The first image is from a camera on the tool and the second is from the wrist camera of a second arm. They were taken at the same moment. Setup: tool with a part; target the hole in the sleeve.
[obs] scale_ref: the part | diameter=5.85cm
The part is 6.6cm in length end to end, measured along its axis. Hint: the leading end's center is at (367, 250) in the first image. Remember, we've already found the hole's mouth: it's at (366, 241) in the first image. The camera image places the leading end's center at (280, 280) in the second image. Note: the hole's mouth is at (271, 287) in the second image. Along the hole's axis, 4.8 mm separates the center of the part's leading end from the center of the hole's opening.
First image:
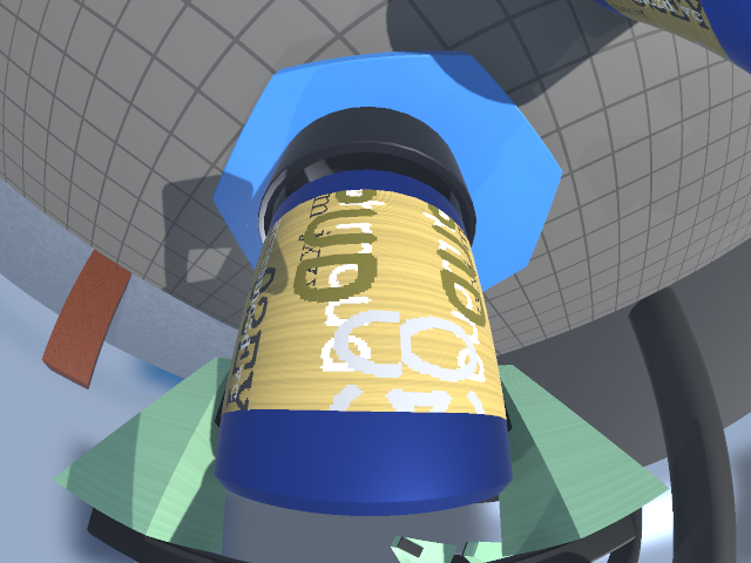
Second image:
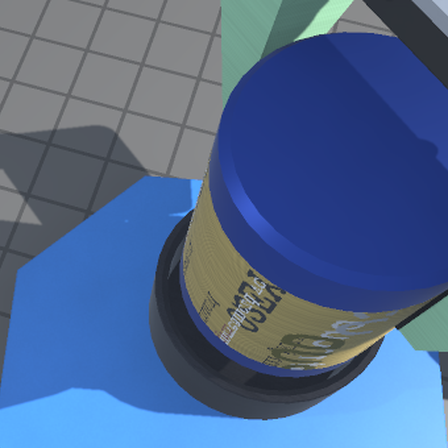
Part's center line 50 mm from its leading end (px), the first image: (363, 426)
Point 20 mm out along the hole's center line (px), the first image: (365, 295)
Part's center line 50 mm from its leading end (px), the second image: (343, 188)
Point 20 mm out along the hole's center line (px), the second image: (291, 259)
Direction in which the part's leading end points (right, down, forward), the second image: [0.01, 0.34, 0.94]
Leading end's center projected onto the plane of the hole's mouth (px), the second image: (276, 286)
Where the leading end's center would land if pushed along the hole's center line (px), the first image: (367, 239)
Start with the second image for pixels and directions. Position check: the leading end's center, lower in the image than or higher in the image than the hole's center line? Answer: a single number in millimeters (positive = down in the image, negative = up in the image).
0
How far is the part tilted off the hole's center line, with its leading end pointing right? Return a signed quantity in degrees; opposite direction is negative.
0
